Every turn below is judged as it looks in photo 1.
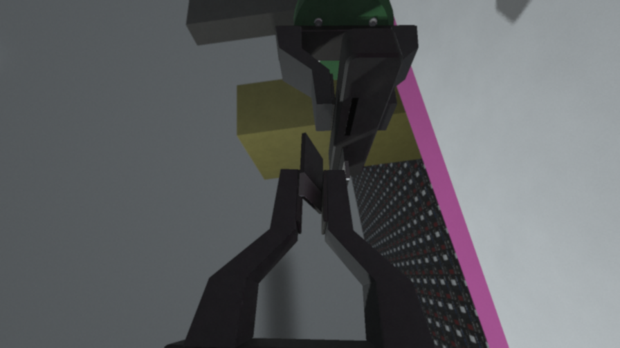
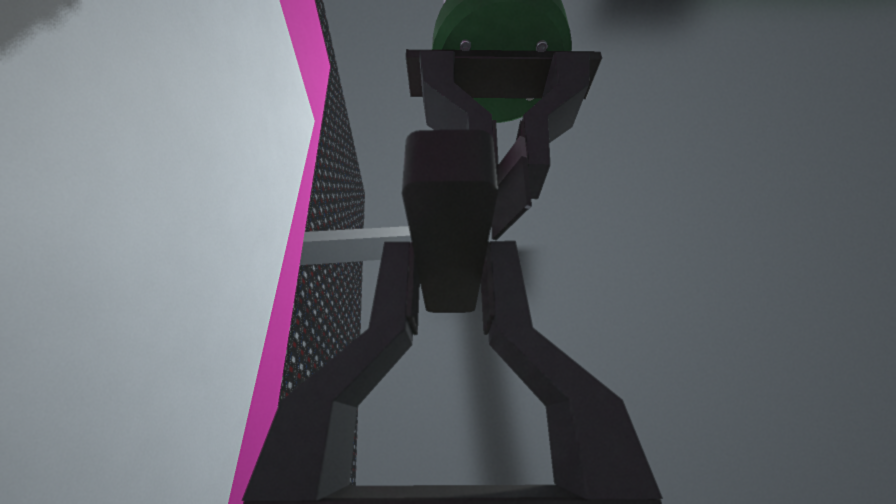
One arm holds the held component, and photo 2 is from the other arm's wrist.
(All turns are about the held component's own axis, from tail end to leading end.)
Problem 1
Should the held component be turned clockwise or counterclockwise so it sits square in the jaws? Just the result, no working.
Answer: clockwise
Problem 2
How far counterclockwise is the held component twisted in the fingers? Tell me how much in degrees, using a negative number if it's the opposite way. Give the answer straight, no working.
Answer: 22
